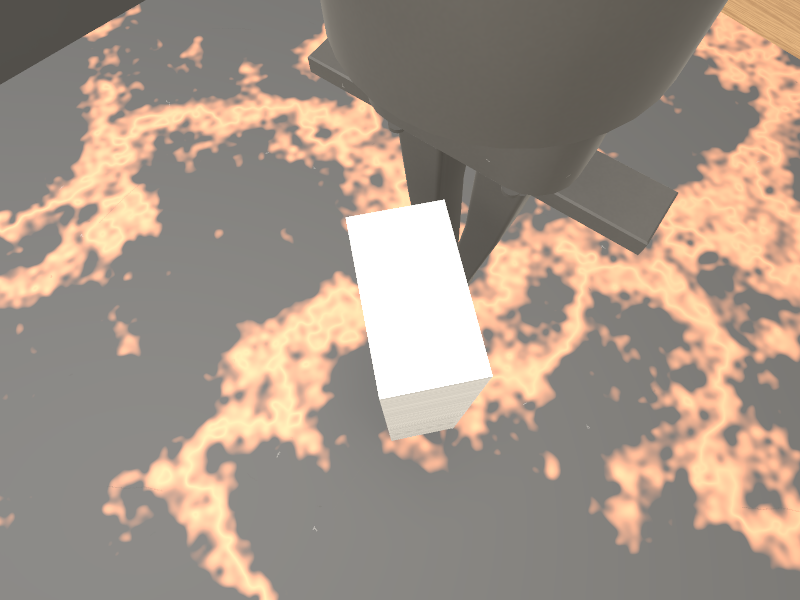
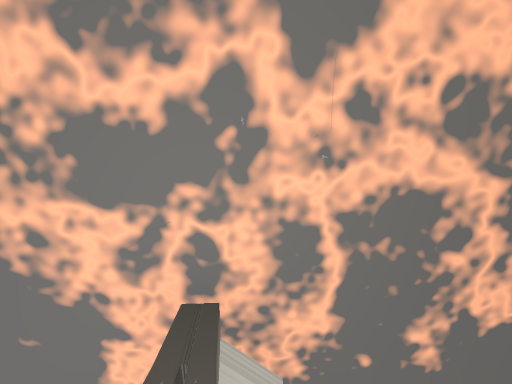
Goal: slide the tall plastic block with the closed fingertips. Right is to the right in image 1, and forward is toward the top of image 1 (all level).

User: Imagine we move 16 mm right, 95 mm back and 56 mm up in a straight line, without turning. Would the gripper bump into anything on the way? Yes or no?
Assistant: Yes
